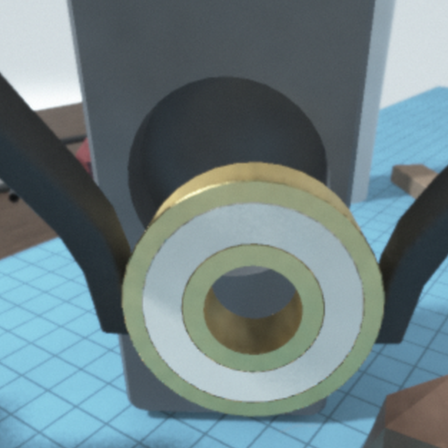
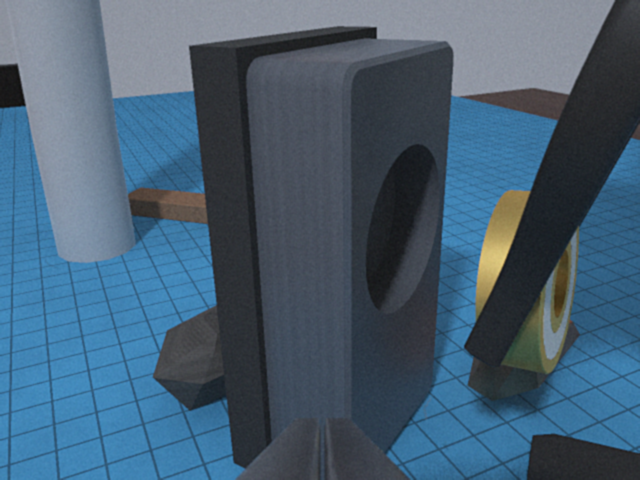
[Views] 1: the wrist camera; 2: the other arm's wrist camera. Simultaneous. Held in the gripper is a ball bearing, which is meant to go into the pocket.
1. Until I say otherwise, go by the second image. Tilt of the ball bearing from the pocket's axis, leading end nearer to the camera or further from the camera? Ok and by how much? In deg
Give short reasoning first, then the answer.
If it were straight, the ball bearing would be seen about 78° from end-on
It's seen about 76° from end-on
Its rear end leans 78 - 76 = 2° nearer to the camera, so its leading end points further from the camera
So: 2° further

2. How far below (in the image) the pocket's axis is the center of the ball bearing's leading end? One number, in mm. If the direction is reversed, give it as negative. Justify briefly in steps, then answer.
Leading end at (503, 276), pocket at (406, 230)
Gap along the axis ≈ 25.6 mm
Pushed straight in, it lands at (415, 256)
Its miss has a component of 23.3 px toward the bottom of the picture
Scale that way ≈ 3.54 px/mm
Offset = 23.3 / 3.54 = 6.6 mm
So: 6.6

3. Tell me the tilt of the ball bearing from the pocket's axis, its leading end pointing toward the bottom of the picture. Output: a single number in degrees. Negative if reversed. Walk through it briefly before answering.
Leading end at (503, 276)
10 mm back along its center line: (541, 281)
If it were straight, that would be at (541, 284)
The difference has a component of 3.5 px toward the top of the picture
At about 3.84 px/mm, that's 3.5 / 3.84 = 0.9 mm
Its rear end leans asin(0.9 / 10) = 5° that way, so its leading end points toward the bottom of the picture
So: 5

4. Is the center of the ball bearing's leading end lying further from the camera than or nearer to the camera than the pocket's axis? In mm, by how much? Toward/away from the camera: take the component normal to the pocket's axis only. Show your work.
The second image: leading end at (503, 276), pocket at (406, 230)
The first image: leading end at (254, 279), pocket at (228, 186)
Let g be the gap along the axis, d the offset away from the second image's camera, and s the offset downward in the second image
s ≈ 6.6 mm
In the second image it looks 27.7 mm out along the axis: 0.93 g + 0.38 d - 0.01 s = 27.7
In the first image it looks 8.9 mm across the axis (right is positive): 0.97 d - 0.23 s = 8.9
Solving: g = 25.5 mm, d = 10.7 mm
So: 10.7 mm further
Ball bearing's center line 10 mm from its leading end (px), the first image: (253, 300)
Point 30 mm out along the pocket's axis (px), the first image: (217, 239)
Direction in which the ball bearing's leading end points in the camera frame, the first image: [0.01, -0.46, 0.89]
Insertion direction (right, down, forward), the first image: [0.02, -0.54, 0.84]
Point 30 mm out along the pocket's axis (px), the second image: (516, 252)
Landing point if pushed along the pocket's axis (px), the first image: (257, 230)
